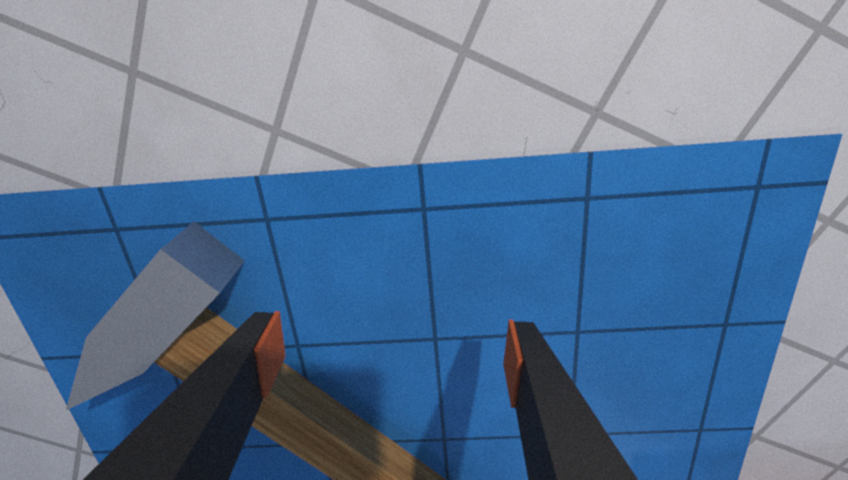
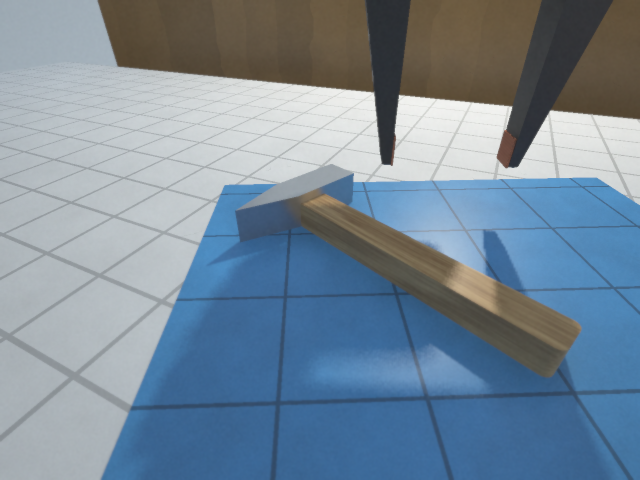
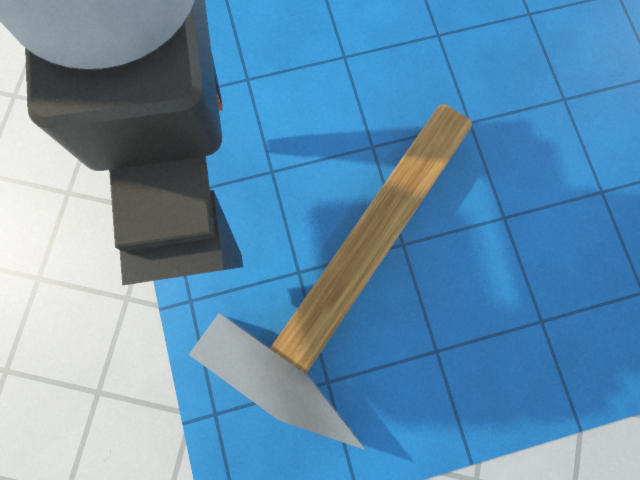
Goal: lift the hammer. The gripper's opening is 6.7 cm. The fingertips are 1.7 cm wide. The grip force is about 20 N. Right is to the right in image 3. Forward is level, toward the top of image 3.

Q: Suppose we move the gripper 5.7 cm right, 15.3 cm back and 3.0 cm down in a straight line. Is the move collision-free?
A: No.
